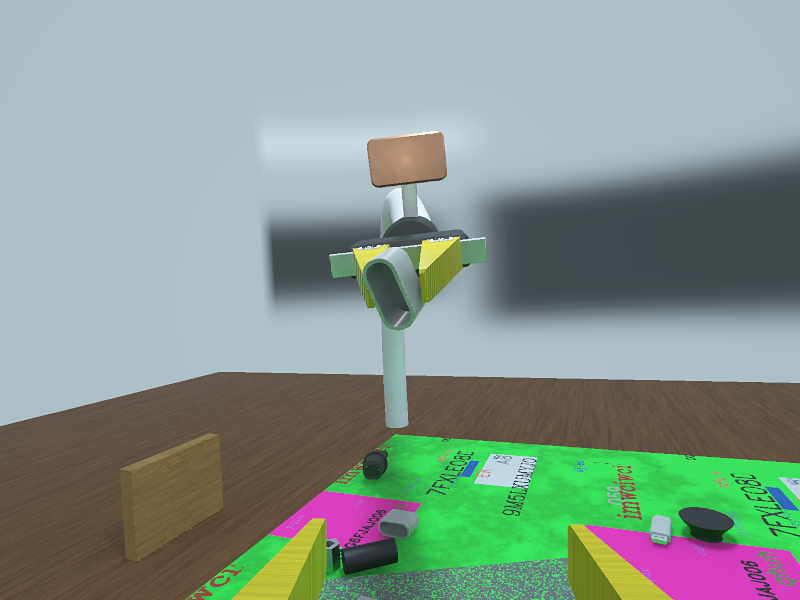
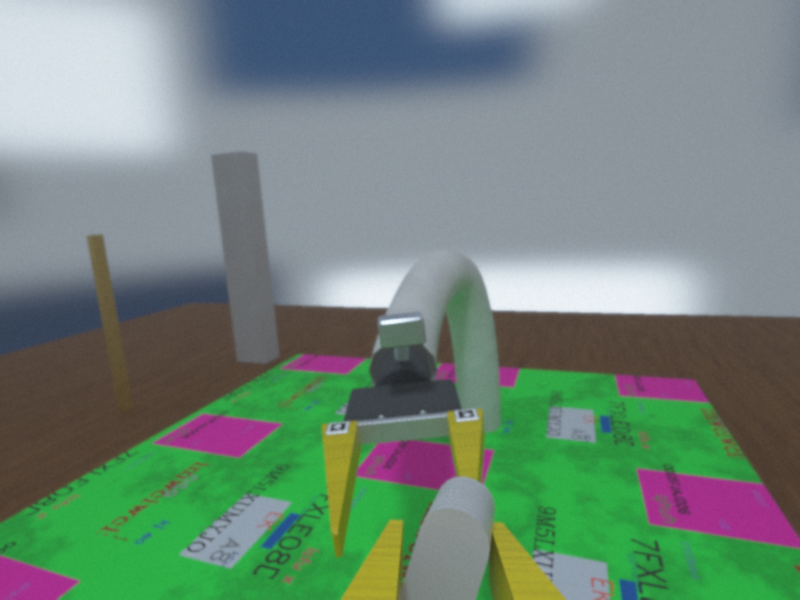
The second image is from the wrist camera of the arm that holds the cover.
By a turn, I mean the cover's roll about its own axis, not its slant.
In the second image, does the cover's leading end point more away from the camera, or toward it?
away
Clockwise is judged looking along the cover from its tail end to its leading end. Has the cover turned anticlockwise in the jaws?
no
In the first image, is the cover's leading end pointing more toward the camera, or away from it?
toward
